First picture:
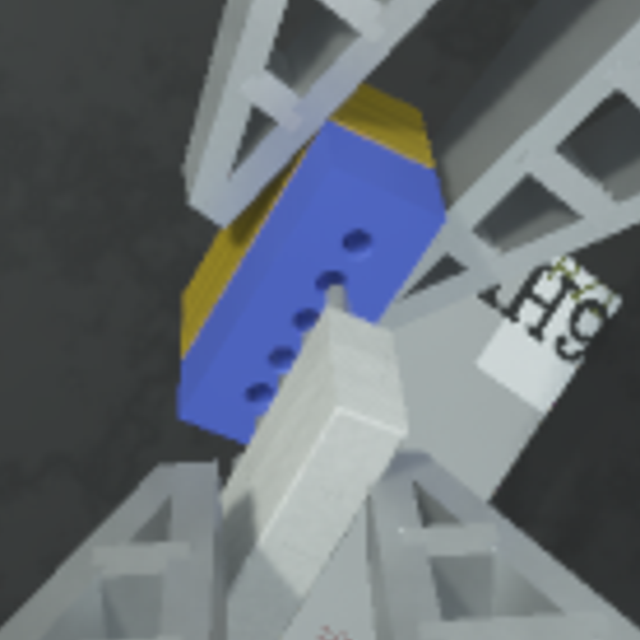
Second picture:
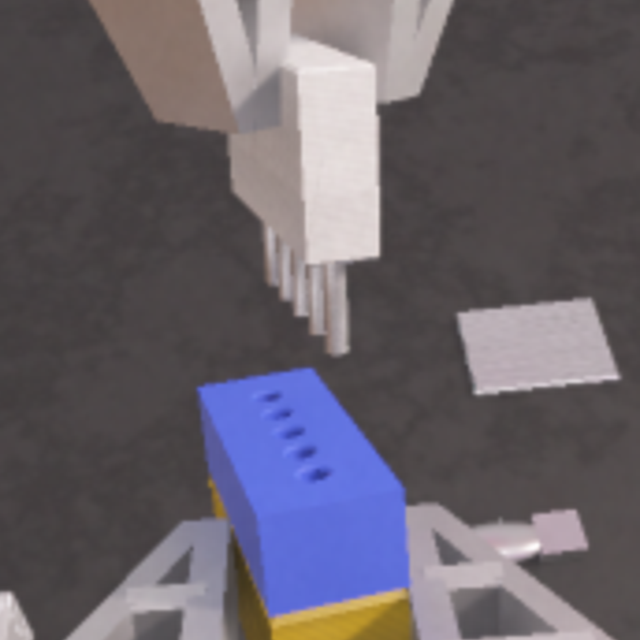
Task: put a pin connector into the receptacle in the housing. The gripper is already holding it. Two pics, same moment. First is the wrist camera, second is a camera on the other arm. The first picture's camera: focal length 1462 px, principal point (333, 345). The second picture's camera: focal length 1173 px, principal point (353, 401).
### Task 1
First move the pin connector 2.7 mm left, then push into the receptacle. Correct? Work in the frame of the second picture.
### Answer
No. Tilt the pin connector's tail end 2.4° left and 2.6° to the far side, pivoting on its leading end. Turn it 2.5° clockwise, as seen from its tail end. Then make that move, and guide it straight in.
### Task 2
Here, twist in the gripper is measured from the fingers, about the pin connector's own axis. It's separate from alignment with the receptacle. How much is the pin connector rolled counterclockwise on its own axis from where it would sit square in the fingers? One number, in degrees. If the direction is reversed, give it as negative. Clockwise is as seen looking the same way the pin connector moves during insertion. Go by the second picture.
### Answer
-28.1
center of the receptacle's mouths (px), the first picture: (307, 322)
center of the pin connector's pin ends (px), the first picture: (287, 381)
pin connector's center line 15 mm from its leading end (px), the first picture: (293, 480)
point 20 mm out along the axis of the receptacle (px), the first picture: (317, 452)
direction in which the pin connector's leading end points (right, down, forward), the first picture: [-0.06, -0.53, 0.85]
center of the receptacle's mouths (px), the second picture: (288, 431)
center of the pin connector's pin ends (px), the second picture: (304, 313)
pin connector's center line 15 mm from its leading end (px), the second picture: (295, 150)
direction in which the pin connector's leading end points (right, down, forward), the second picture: [0.03, 0.91, 0.41]
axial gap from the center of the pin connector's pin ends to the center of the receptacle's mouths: 11.4 mm
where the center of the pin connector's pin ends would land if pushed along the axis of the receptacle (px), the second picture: (315, 427)
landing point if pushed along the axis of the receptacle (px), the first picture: (283, 311)
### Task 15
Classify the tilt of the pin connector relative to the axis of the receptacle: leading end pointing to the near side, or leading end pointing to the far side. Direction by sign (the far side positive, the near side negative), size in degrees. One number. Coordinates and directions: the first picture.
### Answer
3.6
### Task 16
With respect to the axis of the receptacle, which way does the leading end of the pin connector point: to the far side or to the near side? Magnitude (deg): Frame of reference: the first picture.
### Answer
3.6° to the far side
